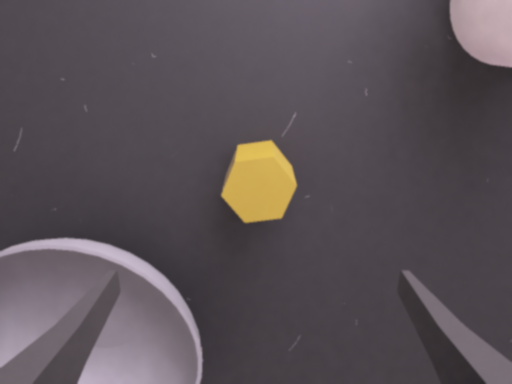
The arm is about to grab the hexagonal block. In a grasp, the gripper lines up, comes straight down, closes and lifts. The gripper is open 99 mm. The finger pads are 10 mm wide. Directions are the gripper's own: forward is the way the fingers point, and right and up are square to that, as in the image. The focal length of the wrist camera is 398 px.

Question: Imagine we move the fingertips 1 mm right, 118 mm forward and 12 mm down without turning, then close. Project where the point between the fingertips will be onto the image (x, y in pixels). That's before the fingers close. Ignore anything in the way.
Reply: [259, 192]

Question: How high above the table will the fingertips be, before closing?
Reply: 44 mm

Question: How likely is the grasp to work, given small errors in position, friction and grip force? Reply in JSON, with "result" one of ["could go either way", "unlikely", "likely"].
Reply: {"result": "unlikely"}

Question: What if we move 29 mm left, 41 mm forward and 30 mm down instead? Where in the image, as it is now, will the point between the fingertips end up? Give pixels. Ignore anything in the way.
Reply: [197, 283]

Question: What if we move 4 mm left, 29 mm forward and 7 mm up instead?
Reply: [249, 224]

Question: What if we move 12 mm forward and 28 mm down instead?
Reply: [258, 322]

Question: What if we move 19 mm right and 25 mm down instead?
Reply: [308, 336]
